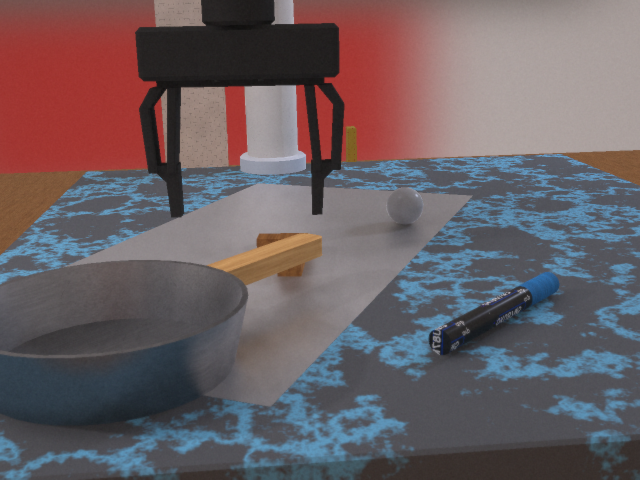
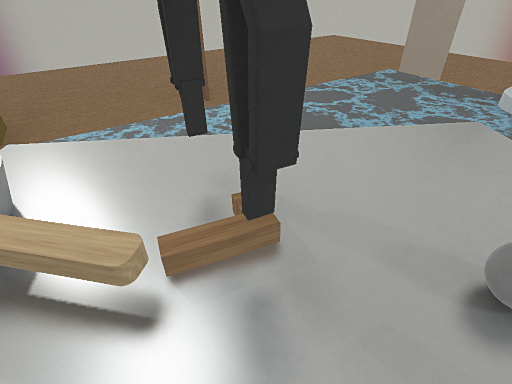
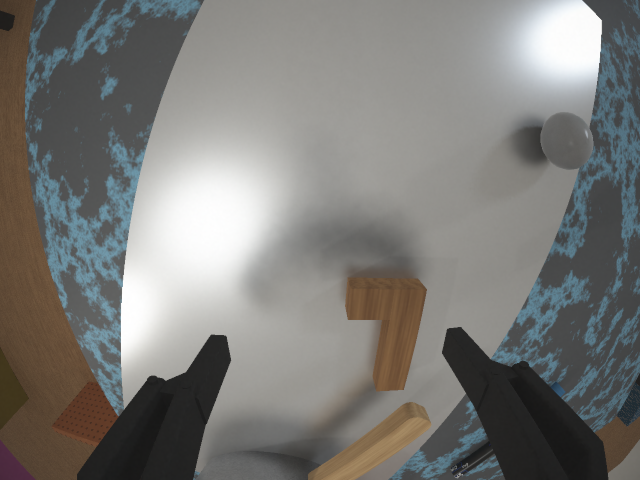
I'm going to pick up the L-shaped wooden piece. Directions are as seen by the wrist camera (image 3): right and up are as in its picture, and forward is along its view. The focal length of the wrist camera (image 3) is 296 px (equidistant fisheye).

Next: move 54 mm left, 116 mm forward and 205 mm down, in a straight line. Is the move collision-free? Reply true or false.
false

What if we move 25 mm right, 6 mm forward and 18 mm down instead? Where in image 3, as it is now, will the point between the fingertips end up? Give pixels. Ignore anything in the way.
[385, 375]

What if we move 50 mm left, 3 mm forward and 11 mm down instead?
[240, 364]

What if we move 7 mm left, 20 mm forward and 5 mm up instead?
[323, 328]

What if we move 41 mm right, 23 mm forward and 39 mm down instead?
[403, 391]

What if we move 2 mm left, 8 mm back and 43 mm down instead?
[333, 429]

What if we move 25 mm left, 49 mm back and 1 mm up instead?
[271, 400]
